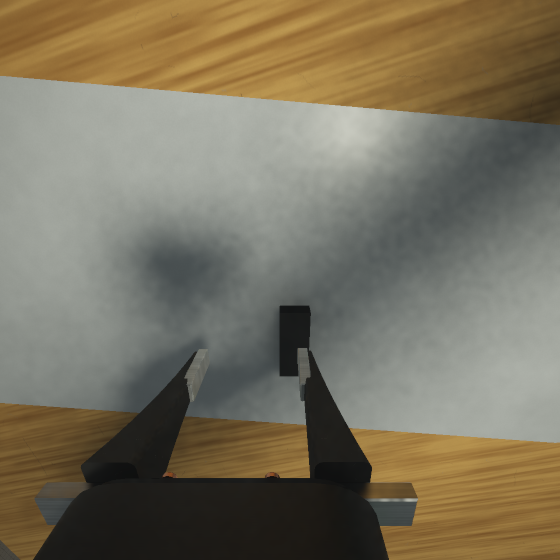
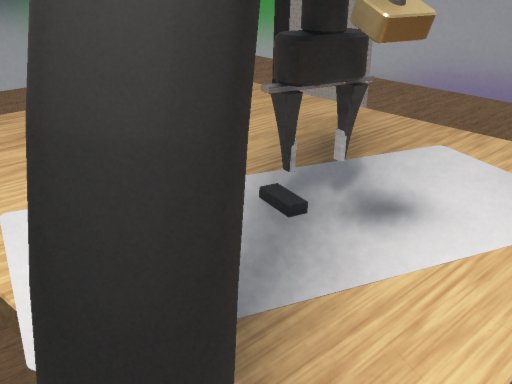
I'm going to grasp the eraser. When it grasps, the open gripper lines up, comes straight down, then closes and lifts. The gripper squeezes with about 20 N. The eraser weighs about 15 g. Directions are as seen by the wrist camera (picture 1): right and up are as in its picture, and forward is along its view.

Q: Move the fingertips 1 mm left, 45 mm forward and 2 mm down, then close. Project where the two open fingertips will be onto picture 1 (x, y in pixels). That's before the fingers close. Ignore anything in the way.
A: (221, 343) and (292, 342)

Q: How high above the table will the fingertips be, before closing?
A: 5 mm

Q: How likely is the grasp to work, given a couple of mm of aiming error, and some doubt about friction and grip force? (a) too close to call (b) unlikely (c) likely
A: b

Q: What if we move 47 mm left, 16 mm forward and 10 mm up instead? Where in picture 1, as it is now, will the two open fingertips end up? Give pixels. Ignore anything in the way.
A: (149, 336) and (230, 335)

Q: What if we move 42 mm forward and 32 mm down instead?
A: (222, 380) and (294, 379)
